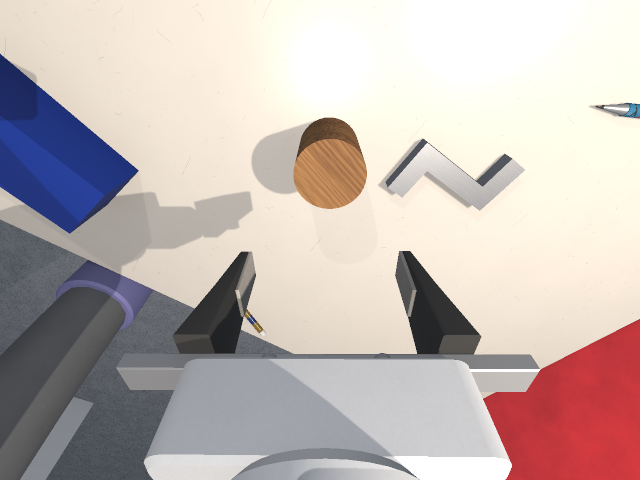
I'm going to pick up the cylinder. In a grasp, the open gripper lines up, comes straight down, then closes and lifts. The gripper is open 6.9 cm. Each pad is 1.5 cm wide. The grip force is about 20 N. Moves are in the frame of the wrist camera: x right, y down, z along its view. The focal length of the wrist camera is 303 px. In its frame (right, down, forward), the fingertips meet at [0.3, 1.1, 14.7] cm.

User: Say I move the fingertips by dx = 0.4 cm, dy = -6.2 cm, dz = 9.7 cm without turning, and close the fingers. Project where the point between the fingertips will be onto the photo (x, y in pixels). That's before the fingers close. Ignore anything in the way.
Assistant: [328, 177]

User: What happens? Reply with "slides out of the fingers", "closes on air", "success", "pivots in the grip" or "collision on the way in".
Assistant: success
